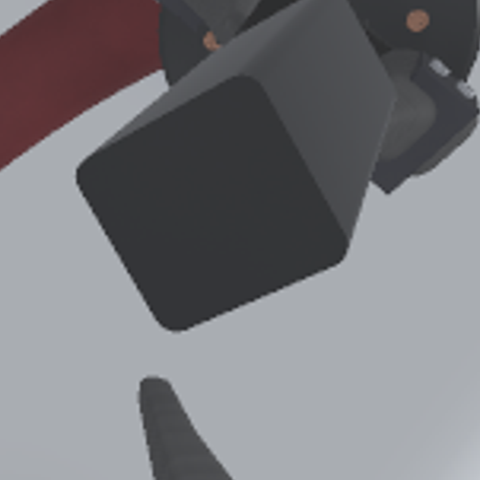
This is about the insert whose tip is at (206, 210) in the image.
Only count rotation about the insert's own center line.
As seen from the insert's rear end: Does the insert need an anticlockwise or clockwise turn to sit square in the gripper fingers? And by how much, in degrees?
19° clockwise

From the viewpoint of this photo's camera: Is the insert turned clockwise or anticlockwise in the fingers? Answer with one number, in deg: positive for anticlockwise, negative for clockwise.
-19

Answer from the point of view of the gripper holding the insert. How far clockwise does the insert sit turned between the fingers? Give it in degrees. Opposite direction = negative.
-19

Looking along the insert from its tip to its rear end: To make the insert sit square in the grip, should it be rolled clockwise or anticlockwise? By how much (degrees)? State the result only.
19° anticlockwise
